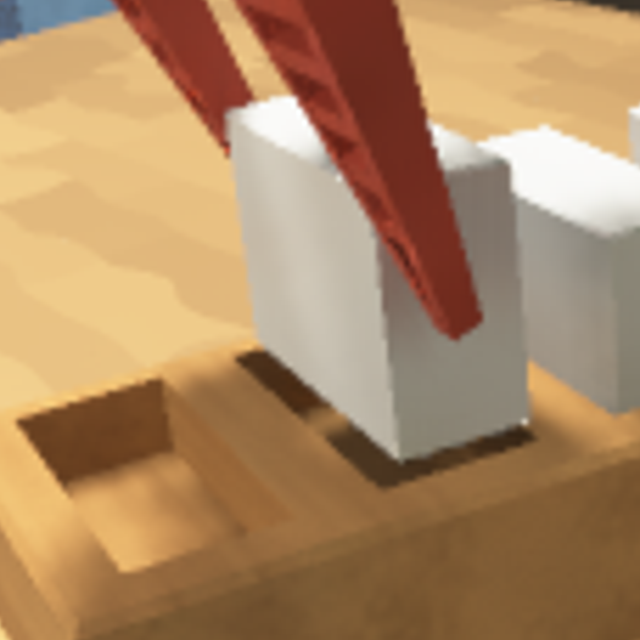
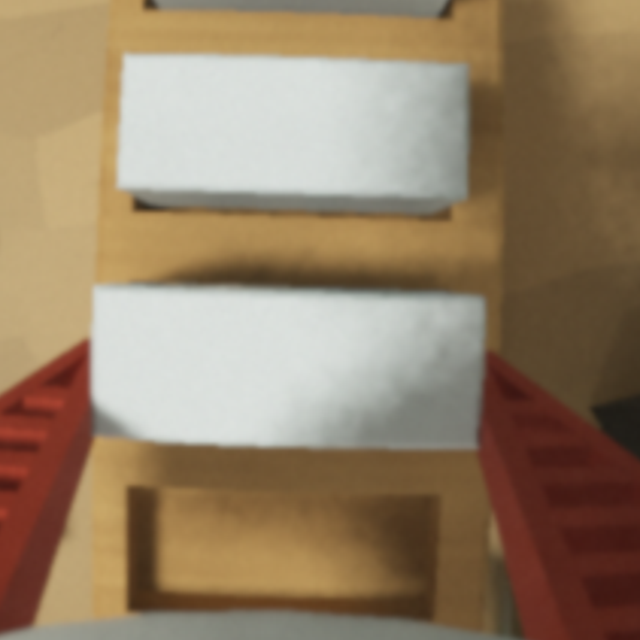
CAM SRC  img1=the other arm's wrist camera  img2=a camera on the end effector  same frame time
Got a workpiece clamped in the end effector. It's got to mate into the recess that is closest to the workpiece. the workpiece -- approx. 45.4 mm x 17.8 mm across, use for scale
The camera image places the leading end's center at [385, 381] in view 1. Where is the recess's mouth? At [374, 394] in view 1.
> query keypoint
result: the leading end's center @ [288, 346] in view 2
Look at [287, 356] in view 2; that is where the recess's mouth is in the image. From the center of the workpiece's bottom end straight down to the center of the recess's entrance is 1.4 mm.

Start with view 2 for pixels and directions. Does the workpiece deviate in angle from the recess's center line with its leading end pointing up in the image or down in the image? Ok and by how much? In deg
0°

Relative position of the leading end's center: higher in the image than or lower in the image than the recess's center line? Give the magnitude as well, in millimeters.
1.6 mm higher
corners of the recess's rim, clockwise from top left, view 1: [231, 356], [369, 317], [540, 440], [381, 490]
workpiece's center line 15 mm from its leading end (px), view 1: [372, 273]
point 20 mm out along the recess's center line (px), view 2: [286, 370]
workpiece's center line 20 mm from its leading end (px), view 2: [288, 359]
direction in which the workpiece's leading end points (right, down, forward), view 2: [-0.01, 0.06, 1.00]
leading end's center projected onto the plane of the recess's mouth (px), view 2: [288, 345]
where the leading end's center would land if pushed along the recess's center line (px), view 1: [386, 391]
